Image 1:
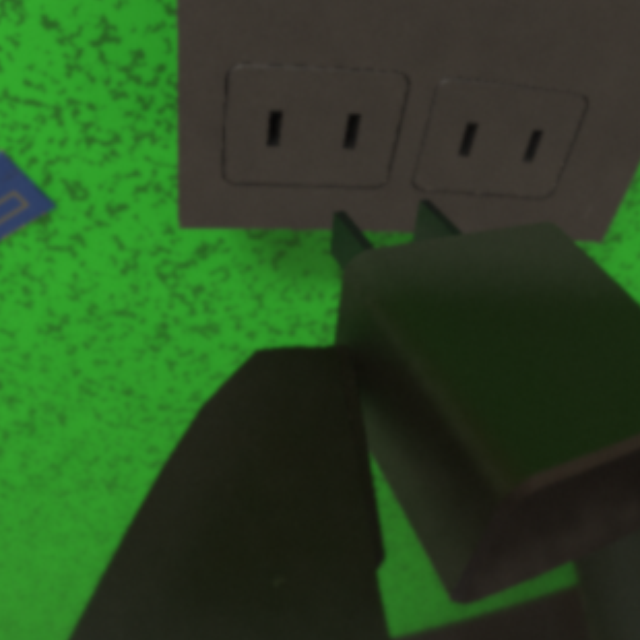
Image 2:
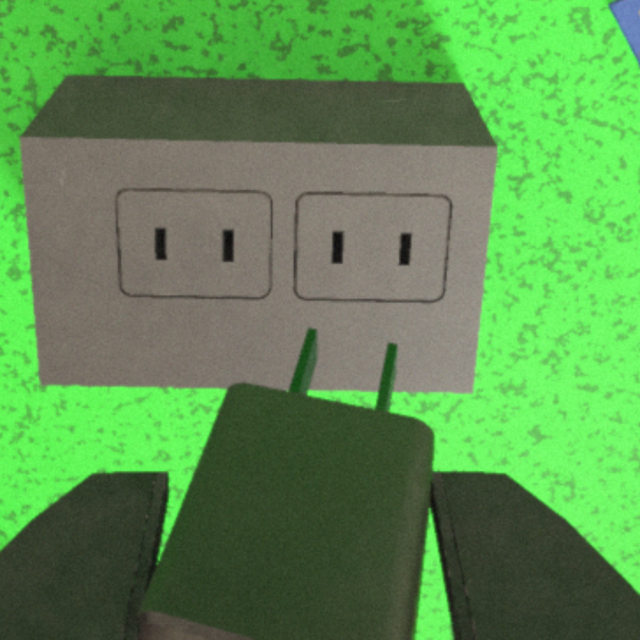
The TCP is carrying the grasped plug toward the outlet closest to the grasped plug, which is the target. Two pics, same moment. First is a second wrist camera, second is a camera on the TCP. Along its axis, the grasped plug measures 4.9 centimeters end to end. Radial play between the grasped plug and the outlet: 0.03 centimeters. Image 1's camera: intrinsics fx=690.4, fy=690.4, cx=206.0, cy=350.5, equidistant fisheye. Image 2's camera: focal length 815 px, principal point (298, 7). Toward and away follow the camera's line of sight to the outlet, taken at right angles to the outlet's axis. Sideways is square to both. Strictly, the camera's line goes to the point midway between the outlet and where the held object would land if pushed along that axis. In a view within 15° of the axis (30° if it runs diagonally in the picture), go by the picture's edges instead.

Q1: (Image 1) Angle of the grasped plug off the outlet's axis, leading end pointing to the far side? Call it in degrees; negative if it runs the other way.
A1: 3

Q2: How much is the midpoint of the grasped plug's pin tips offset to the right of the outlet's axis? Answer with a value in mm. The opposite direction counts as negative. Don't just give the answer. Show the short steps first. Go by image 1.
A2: Leading end at (378, 224), outlet at (313, 129)
Gap along the axis ≈ 25.6 mm
Pushed straight in, it lands at (345, 122)
Its miss has a component of 33.2 px right
Scale that way ≈ 6.15 px/mm
Offset = 33.2 / 6.15 = 5.4 mm
=> 5.4

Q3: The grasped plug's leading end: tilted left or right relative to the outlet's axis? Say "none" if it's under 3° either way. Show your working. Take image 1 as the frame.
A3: Leading end at (378, 224)
30 mm back along its center line: (503, 374)
If it were straight, that would be at (430, 410)
The difference has a component of 78.8 px right
At about 9.33 px/mm, that's 78.8 / 9.33 = 8.4 mm
Its back end leans asin(8.4 / 30) = 16° that way, so its leading end points left
=> left
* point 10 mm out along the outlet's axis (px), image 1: (322, 165)
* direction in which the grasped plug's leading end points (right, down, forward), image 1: [-0.27, -0.64, 0.72]
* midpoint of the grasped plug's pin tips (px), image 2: (352, 348)
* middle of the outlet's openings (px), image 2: (371, 248)
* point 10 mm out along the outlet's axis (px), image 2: (376, 280)
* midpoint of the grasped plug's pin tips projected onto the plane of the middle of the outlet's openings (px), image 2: (343, 255)
